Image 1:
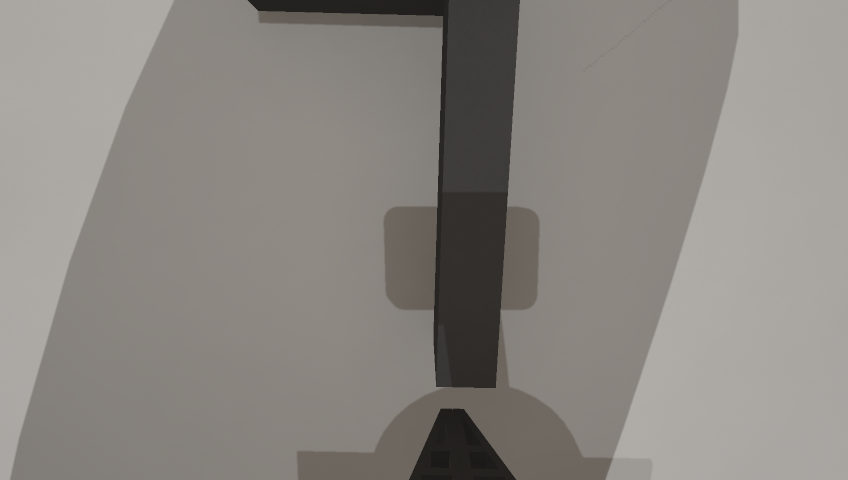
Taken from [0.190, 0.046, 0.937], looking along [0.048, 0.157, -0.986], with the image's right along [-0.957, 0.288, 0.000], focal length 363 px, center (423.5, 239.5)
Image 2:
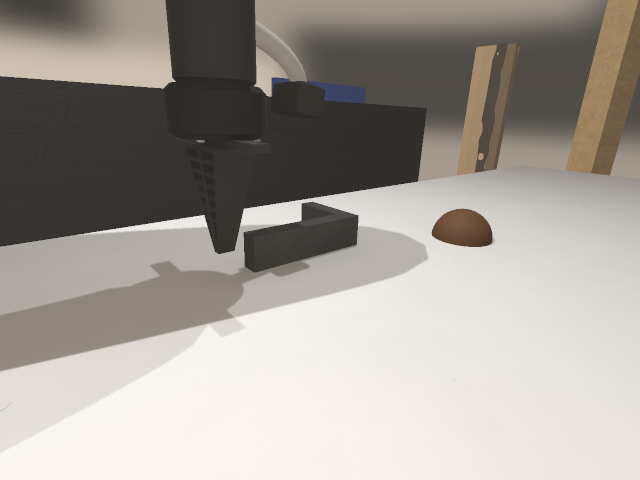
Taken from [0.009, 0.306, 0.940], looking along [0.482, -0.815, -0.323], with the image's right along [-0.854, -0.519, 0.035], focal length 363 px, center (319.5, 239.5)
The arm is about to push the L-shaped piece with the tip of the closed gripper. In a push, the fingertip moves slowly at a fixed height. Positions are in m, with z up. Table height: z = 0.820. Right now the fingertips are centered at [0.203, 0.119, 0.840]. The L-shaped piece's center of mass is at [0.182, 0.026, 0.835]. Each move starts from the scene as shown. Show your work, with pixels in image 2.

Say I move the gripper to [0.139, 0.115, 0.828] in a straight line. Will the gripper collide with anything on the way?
Path of the gripper's tip: [224, 251] to [296, 285]
Height above the table: 0.020 m to 0.008 m
Nothing is in the way.
Answer: No.

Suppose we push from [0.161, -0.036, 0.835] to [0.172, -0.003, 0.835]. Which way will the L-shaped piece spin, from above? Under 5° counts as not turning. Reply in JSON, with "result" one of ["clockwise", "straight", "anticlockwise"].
Center of mass: [312, 232]
Path: [360, 221] to [336, 227]
Looking along the push, its line passes 0.001 m left of the center of mass.
That leaves almost no lever to turn it.
Answer: {"result": "straight"}

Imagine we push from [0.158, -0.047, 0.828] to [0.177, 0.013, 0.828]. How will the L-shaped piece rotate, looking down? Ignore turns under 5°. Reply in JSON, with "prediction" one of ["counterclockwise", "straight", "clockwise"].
Center of mass: [312, 232]
Path: [367, 226] to [323, 236]
Looking along the push, its line passes 0.001 m left of the center of mass.
That leaves almost no lever to turn it.
Answer: {"prediction": "straight"}

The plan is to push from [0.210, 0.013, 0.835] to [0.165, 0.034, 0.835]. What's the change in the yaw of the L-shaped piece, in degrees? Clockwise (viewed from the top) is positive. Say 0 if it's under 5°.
Center of mass: [312, 232]
Path: [296, 224] to [323, 238]
The line of the push goes through the center of mass.
That leaves almost no lever to turn it.
Answer: 0

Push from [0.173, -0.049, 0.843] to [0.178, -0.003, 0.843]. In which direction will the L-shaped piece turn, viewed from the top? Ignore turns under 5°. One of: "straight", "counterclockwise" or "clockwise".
Center of mass: [312, 232]
Path: [356, 211] to [331, 219]
The line of the push goes through the center of mass.
That leaves almost no lever to turn it.
Answer: straight

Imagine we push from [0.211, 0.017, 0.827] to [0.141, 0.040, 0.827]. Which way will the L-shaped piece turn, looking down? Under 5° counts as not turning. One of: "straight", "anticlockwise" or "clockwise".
Center of mass: [312, 232]
Path: [293, 232] to [344, 254]
The line of the push goes through the center of mass.
That leaves almost no lever to turn it.
Answer: straight
